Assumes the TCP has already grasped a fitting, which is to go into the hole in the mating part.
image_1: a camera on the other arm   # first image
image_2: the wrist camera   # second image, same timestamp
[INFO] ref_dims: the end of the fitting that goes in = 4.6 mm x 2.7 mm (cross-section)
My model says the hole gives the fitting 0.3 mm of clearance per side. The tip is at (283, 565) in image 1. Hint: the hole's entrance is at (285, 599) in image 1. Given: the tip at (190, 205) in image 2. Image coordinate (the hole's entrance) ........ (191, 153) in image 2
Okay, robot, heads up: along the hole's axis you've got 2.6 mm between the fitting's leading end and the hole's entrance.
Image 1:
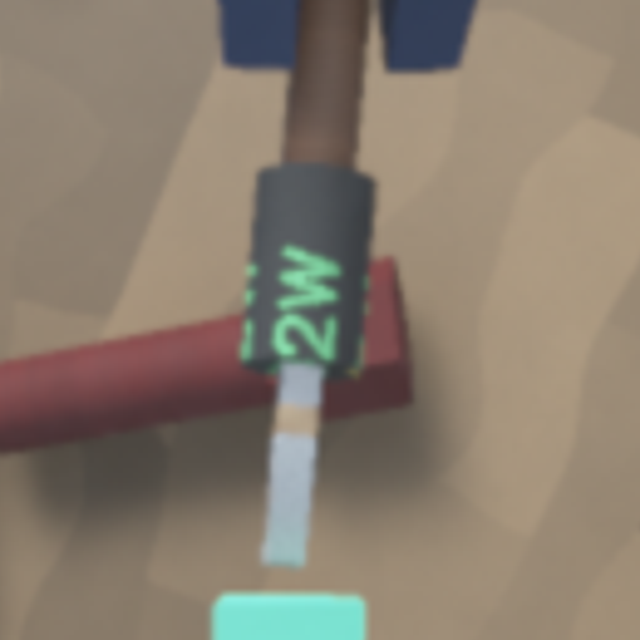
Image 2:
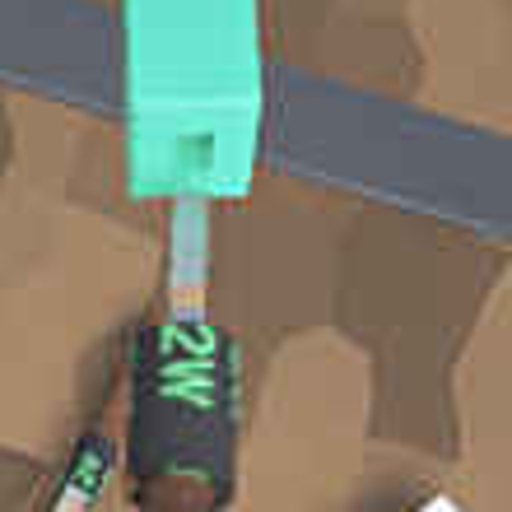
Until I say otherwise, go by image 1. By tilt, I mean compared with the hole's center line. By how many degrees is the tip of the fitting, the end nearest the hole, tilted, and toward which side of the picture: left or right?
5° to the left
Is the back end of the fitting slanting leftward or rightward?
It slants rightward.
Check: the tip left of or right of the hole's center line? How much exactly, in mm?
0 mm
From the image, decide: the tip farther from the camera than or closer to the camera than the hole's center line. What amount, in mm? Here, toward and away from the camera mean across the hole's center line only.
farther, 3 mm
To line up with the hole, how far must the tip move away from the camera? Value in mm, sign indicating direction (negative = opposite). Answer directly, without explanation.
-3
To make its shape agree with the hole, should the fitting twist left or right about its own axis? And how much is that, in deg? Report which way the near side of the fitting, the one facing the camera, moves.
Unclear from this view: somewhere between 8 deg left and 21 deg right. A closer look or another angle would help.
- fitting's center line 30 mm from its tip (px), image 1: (322, 122)
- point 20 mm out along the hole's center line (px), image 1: (288, 302)
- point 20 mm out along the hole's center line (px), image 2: (204, 371)
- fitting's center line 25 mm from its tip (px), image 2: (179, 479)
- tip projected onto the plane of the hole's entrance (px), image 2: (189, 179)
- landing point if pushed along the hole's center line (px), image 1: (283, 601)
